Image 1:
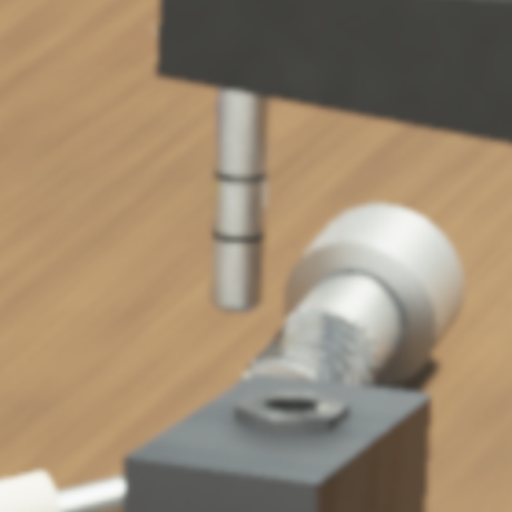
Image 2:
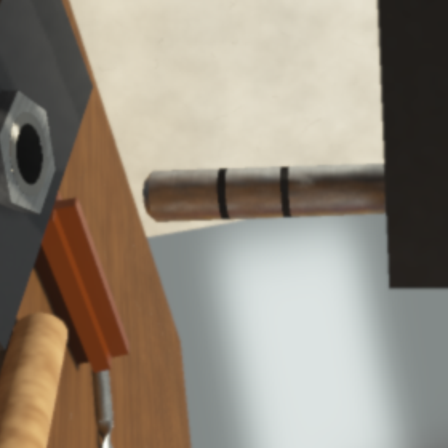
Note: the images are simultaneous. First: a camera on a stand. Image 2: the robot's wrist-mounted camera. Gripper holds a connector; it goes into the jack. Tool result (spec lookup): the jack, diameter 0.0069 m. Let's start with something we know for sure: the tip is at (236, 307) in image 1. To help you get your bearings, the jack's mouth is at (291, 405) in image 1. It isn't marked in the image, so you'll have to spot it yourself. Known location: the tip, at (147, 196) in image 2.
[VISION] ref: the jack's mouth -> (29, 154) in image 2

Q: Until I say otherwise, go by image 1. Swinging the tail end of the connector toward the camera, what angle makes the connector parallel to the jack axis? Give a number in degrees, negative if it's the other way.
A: -3

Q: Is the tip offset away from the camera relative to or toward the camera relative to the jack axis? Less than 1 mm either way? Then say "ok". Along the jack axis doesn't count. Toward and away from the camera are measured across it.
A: Away

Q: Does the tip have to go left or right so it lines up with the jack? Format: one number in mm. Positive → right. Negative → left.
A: 7
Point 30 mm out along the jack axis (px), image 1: (301, 165)
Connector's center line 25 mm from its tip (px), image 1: (243, 108)
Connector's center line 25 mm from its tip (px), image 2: (351, 189)
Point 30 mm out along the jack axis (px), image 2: (293, 159)
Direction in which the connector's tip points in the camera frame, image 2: [-1.00, 0.04, -0.05]
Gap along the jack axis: 12 mm
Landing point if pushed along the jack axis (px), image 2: (52, 195)
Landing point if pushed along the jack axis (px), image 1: (233, 398)

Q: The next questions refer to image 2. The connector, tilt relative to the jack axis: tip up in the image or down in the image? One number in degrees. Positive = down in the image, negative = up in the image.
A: 3

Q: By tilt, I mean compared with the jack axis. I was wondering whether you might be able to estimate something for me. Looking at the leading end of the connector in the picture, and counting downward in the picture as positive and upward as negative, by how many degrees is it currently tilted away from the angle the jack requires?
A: +3°
